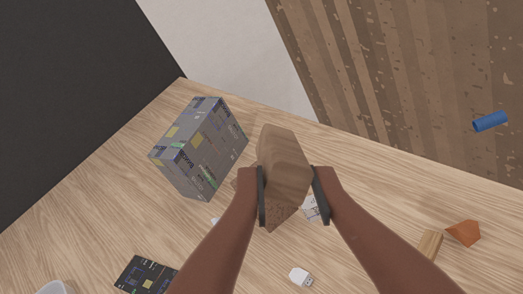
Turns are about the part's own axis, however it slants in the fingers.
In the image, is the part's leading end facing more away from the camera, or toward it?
away
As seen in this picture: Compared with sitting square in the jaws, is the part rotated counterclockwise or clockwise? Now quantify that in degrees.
clockwise, 19°
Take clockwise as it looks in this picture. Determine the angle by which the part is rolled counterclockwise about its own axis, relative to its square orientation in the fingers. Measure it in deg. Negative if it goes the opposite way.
-19
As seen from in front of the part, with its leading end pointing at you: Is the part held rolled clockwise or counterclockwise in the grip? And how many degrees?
counterclockwise, 19°
